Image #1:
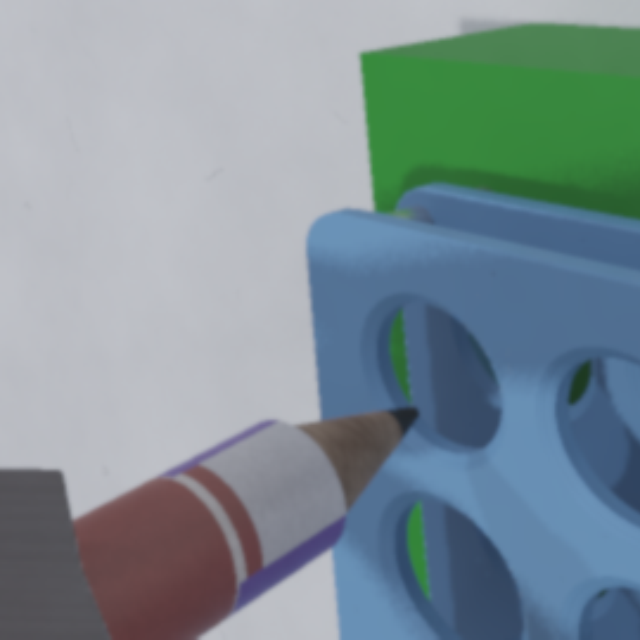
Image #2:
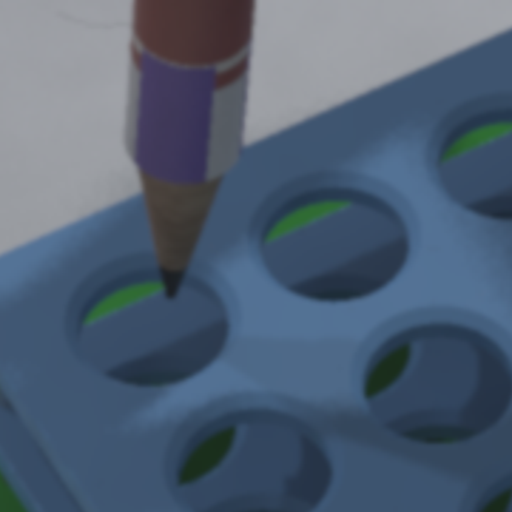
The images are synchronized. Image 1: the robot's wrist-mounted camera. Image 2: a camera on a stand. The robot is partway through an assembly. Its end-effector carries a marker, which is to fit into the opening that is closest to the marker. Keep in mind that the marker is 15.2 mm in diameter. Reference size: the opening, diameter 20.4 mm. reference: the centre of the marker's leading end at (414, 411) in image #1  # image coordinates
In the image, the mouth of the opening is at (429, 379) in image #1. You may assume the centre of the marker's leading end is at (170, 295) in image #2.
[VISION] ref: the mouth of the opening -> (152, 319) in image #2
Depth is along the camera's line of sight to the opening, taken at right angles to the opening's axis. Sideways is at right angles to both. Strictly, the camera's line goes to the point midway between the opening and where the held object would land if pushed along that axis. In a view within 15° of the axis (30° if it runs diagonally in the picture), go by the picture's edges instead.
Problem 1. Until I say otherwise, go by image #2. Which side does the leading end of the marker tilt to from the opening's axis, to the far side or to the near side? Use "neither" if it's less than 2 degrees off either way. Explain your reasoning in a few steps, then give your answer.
Leading end at (170, 295)
50 mm back along its center line: (192, 27)
If it were straight, that would be at (150, 43)
The difference has a component of 13.7 px to the far side
At about 5.93 px/mm, that's 13.7 / 5.93 = 2.3 mm
Its back end leans asin(2.3 / 50) = 3° that way, so its leading end points to the near side
Answer: Near side
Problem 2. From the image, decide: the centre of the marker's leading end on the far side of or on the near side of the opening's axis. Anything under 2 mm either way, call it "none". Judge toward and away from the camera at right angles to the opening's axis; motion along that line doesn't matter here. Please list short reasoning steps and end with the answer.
Image #2: leading end at (170, 295), opening at (152, 319)
Image #1: leading end at (414, 411), opening at (429, 379)
Let g be the gap along the axis, d the offset away from image #2's camera, and s the offset to the right in image #2
s ≈ 2.6 mm
In image #2 it looks 2.9 mm out along the axis: 0.63 g + 0.78 d = 2.9
In image #1 it looks 3.9 mm out along the axis: 0.66 g - 0.62 d - 0.41 s = 3.9
Solving: g = 6.3 mm, d = -1.3 mm
Answer: none
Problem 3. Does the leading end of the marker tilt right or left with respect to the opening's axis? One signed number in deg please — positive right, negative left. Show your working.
Leading end at (170, 295)
50 mm back along its center line: (192, 27)
If it were straight, that would be at (150, 43)
The difference has a component of 42.8 px right
At about 8.06 px/mm, that's 42.8 / 8.06 = 5.3 mm
Its back end leans asin(5.3 / 50) = 6° that way, so its leading end points left
Answer: -6
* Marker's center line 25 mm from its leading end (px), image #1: (312, 473)
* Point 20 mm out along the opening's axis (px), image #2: (144, 223)
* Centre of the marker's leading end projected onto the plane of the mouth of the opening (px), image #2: (173, 325)
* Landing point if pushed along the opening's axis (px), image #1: (442, 400)
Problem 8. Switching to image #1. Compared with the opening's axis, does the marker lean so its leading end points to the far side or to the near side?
Far side
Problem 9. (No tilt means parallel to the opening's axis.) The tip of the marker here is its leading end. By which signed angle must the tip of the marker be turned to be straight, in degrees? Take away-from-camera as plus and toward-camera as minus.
-6°
